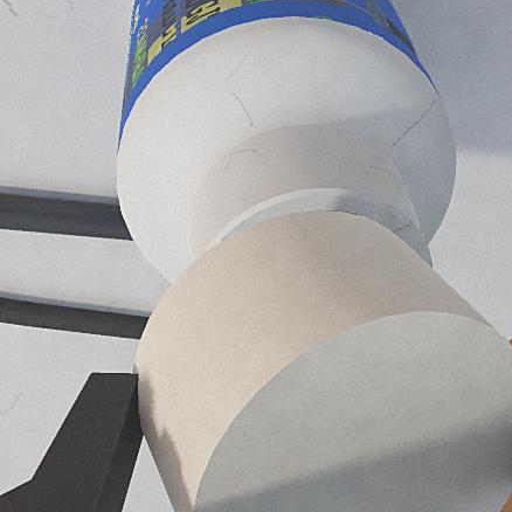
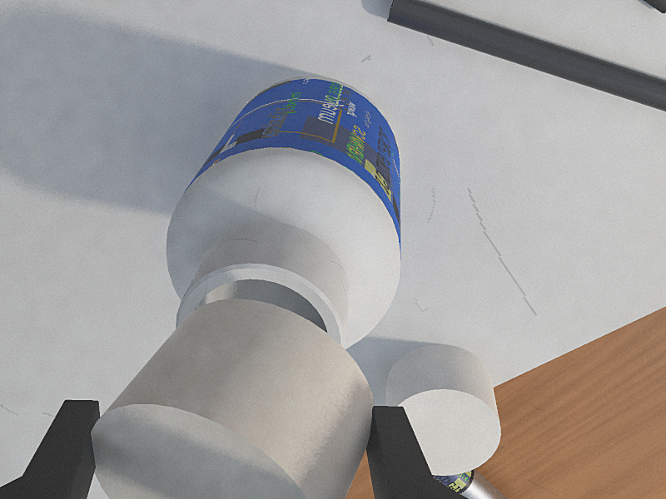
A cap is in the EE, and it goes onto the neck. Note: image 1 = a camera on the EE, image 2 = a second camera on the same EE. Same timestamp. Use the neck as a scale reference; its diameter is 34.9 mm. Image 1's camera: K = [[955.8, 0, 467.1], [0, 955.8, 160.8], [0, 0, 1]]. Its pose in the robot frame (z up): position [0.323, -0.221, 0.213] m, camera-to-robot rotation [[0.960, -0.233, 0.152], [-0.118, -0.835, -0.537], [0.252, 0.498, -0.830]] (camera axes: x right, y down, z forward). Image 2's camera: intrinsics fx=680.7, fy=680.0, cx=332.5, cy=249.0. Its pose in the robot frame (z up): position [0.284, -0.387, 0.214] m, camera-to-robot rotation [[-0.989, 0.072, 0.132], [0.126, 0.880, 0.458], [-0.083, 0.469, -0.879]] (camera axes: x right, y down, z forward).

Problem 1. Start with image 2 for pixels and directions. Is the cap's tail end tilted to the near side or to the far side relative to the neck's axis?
far side

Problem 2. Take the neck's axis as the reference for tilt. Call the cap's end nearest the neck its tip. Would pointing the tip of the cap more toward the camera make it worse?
Yes
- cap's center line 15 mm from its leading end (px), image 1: x=337, y=417
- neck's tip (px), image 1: x=316, y=293
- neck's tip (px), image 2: x=258, y=339

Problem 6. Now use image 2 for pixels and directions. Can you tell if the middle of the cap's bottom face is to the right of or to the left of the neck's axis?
right
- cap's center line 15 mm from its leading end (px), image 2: x=234, y=447
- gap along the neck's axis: 13.2 mm
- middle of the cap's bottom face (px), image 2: x=271, y=387
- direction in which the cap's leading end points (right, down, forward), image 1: [-0.50, -0.36, 0.79]
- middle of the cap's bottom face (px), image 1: x=293, y=352
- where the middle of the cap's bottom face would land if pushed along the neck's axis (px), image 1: x=283, y=291
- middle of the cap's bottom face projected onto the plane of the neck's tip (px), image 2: x=281, y=345
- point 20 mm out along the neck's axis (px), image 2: x=238, y=405
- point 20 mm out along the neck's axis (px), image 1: x=335, y=389
